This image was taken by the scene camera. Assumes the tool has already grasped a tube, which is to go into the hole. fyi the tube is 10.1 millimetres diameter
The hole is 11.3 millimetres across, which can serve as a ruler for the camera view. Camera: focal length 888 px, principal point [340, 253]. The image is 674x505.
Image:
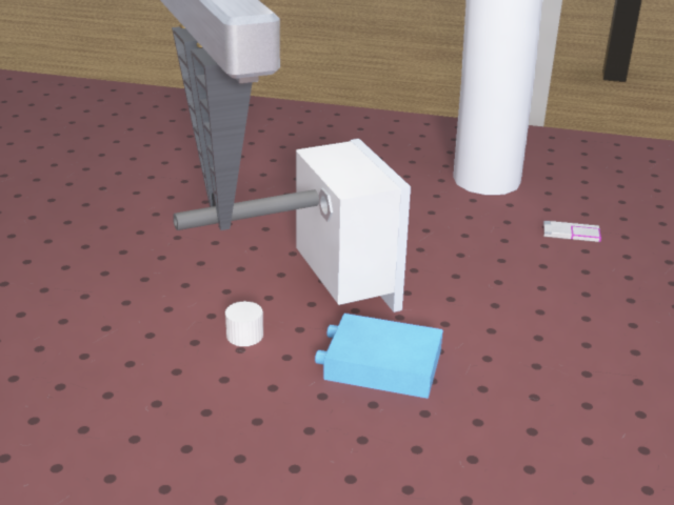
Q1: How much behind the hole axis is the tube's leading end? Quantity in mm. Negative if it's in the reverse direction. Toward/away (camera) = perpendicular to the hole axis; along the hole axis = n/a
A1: +3
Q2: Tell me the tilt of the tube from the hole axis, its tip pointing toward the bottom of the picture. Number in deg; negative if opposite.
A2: +0.2
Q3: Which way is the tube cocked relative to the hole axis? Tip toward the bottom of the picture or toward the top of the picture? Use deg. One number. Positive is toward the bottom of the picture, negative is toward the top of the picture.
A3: +0.2
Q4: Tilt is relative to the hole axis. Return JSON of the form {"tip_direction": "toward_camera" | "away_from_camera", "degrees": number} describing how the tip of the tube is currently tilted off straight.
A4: {"tip_direction": "away_from_camera", "degrees": 3.8}
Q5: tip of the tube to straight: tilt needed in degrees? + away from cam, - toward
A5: -3.8°
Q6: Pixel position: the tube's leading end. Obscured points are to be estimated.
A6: [315, 197]
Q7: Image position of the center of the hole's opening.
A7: [324, 205]
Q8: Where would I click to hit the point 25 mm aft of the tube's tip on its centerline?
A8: [277, 204]
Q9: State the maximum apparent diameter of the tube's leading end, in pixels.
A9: 16 px
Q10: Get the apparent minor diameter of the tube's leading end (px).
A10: 6 px
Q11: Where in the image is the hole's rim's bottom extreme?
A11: [325, 214]
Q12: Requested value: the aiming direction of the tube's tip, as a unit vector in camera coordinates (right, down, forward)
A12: [0.90, -0.18, 0.41]
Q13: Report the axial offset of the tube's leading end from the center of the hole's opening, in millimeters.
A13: 4 mm
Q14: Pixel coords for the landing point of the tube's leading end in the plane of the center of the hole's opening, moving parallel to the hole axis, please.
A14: [321, 196]
